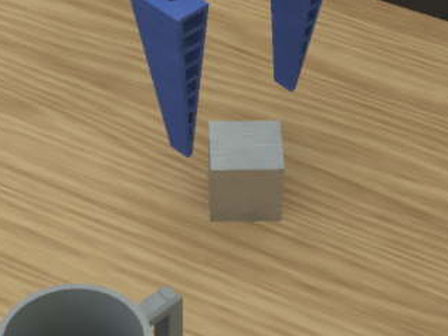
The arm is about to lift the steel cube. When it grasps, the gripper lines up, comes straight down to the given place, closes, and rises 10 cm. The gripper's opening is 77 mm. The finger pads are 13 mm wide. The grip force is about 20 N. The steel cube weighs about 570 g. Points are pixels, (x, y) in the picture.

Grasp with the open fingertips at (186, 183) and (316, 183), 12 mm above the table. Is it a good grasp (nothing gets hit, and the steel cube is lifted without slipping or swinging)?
Yes.
